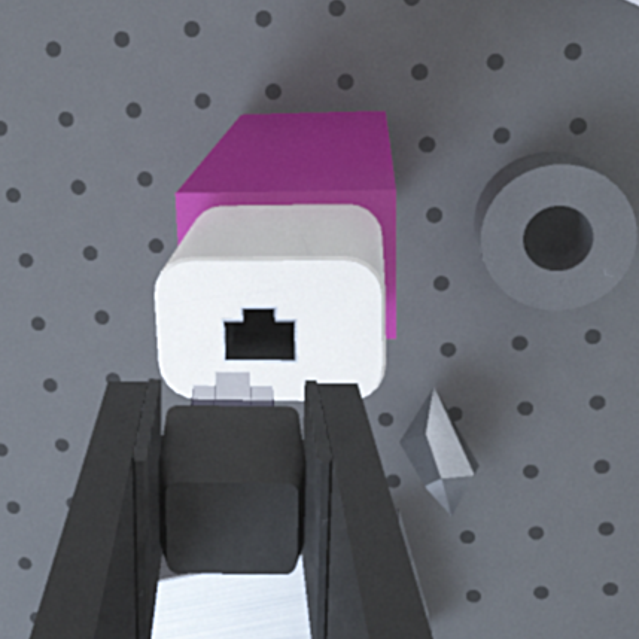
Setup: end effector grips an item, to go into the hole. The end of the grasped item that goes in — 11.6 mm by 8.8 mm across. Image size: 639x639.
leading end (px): (232, 405)
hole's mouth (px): (259, 340)
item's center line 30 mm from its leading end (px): (232, 508)
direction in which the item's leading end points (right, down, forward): [0.02, -0.25, 0.97]
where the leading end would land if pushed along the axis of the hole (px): (252, 341)
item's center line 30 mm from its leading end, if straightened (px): (201, 507)
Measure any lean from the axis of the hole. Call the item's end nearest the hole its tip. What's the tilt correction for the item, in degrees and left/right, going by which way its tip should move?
7° right
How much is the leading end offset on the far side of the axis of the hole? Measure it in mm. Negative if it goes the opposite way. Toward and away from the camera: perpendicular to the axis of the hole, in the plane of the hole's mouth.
0.4
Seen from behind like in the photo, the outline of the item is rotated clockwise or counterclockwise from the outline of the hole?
clockwise
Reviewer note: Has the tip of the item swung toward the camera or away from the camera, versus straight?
The tip has swung 2° away from the camera.
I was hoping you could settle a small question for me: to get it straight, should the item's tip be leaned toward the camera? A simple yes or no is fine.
Yes
